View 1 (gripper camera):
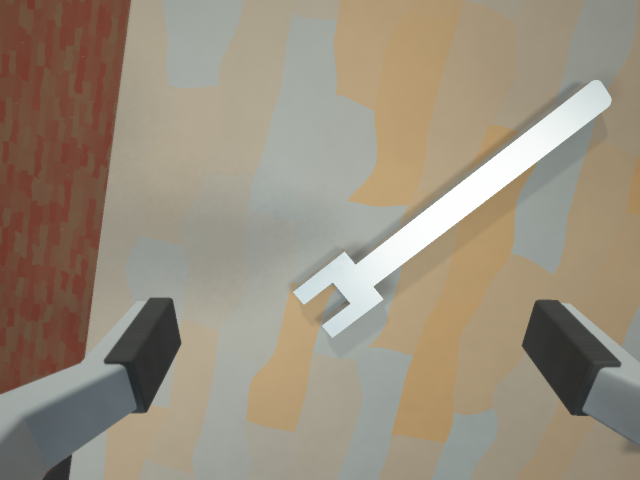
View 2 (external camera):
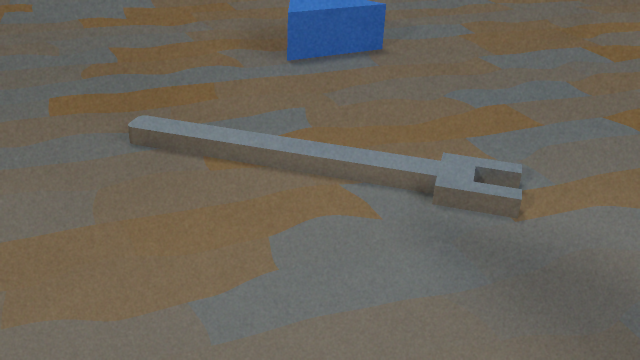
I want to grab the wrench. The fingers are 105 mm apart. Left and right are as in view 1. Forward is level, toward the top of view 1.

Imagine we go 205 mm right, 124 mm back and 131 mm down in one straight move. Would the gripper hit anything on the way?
Yes
